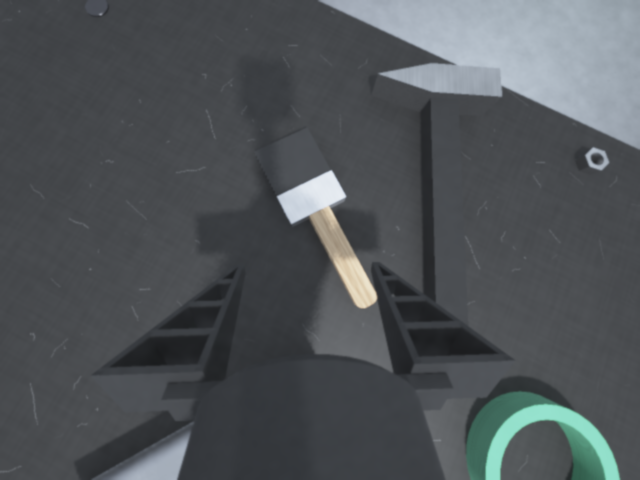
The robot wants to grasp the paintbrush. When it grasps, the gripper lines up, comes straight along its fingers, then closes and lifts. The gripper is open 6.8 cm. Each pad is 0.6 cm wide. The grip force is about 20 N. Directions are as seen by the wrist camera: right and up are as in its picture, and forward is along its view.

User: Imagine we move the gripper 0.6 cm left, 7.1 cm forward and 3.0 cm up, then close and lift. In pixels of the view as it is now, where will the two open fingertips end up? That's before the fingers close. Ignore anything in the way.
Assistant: (261, 221) and (347, 220)

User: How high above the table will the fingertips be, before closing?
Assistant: 1.9 cm

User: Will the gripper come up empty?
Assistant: Yes
